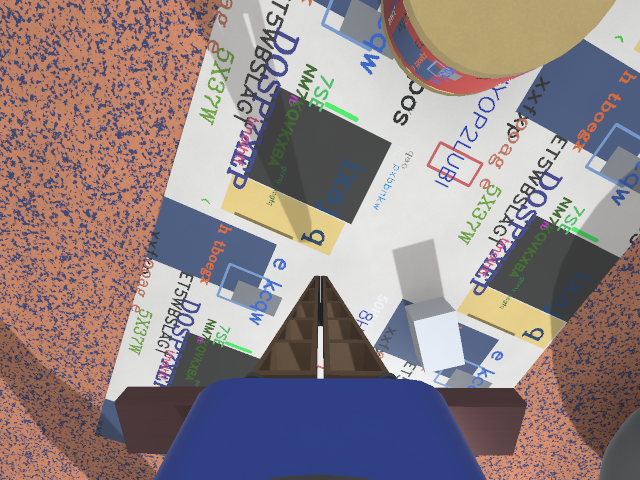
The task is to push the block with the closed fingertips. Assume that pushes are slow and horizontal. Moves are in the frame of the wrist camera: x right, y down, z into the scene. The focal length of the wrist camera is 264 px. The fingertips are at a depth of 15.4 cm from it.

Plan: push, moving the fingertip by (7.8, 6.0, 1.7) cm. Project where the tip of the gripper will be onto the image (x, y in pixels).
(439, 373)

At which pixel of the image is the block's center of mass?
(434, 334)

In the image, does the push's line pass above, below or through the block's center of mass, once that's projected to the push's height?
Below it

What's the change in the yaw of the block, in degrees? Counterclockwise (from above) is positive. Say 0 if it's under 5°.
26
